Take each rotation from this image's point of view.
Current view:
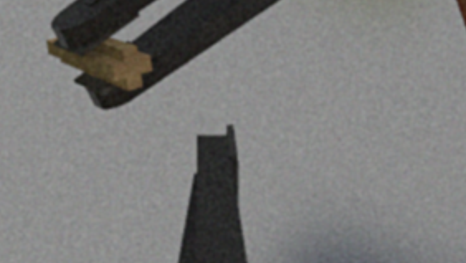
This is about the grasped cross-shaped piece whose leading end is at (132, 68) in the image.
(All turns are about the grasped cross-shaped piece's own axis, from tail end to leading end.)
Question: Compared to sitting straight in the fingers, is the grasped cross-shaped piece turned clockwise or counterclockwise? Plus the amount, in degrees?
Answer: clockwise, 20°
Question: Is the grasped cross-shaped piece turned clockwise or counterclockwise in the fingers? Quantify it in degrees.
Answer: clockwise, 20°
